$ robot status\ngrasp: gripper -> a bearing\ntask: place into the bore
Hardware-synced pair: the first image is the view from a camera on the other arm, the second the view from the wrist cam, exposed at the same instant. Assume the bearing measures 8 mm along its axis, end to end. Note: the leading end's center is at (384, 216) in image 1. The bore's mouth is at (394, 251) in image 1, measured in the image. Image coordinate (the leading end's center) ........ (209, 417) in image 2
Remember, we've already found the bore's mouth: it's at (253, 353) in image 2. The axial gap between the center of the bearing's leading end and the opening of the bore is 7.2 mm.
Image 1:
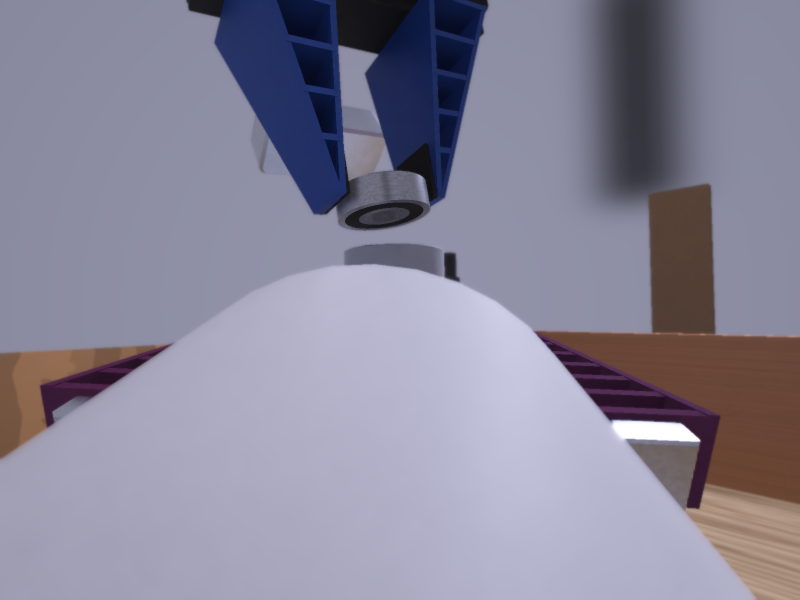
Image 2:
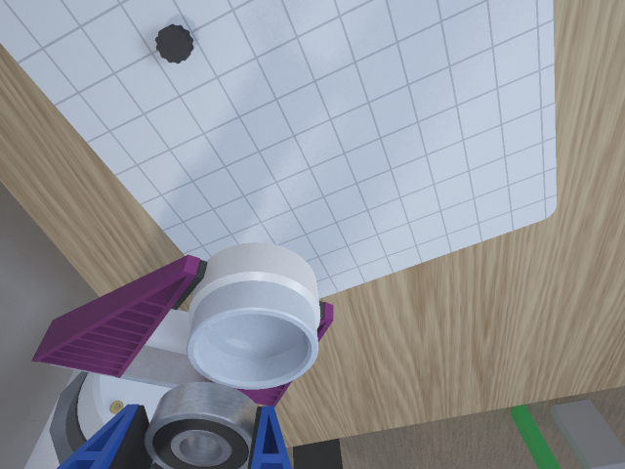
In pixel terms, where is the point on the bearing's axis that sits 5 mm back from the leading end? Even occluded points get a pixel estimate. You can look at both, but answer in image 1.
(381, 199)

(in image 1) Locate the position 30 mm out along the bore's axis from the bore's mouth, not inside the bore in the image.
(392, 161)

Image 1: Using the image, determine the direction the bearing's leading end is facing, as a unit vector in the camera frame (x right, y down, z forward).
[0.16, 0.98, -0.11]

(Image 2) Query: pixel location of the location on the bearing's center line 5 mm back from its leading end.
(204, 436)

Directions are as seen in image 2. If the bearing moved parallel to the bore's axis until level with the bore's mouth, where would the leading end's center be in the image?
(213, 391)

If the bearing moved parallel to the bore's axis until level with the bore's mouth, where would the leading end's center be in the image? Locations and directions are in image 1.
(384, 241)

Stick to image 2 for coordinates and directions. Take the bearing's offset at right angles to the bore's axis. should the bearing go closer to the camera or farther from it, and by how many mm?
closer to the camera, 17 mm

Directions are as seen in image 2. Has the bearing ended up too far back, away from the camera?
Yes

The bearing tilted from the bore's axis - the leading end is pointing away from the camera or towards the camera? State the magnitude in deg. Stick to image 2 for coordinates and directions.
7° away

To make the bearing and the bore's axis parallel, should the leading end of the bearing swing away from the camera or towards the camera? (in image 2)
towards

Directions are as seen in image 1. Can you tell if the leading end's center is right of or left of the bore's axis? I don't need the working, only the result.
left

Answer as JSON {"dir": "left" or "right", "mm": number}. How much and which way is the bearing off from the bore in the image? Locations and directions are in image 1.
{"dir": "left", "mm": 3}

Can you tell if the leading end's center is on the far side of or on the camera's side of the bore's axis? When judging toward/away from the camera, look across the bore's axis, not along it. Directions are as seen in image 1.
camera's side

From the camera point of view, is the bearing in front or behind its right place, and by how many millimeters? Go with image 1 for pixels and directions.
In front, 19 mm
